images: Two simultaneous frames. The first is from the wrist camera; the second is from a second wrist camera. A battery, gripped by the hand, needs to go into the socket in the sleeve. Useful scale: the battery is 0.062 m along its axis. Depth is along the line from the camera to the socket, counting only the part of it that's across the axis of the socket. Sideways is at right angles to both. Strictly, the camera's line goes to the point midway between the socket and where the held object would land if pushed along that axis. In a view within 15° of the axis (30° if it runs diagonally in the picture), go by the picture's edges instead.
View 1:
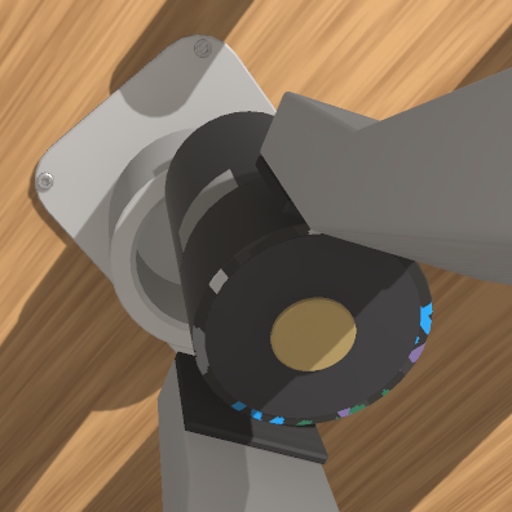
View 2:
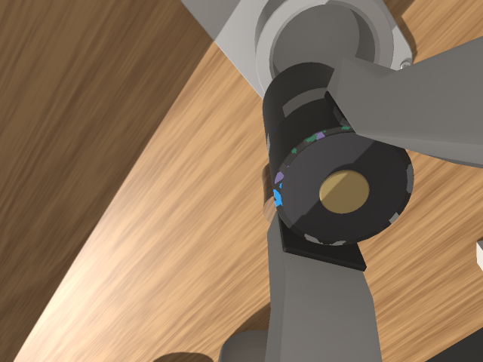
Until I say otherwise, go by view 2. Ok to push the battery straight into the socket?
No. Tilt the battery's rear end 2° away from the camera, pivoting on its leading end. Shift the battery 12.0 mm right and 13.0 mm towards the camera. Then guide it straight in.
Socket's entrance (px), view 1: [214, 260]
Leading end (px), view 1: [241, 188]
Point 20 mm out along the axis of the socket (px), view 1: [228, 297]
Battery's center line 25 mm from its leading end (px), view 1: [262, 232]
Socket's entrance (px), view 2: [324, 59]
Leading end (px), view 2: [307, 107]
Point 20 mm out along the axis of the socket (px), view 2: [334, 77]
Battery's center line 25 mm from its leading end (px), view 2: [318, 133]
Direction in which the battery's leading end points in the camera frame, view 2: [0.00, -0.48, 0.88]
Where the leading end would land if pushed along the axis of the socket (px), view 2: [306, 106]
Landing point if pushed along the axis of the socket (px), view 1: [240, 186]
